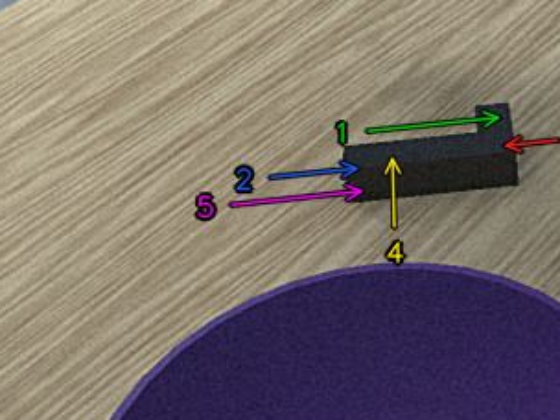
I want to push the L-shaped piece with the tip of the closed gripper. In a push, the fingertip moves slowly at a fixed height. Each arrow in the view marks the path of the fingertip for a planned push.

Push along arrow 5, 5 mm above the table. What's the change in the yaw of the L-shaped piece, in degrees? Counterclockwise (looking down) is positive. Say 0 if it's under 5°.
0
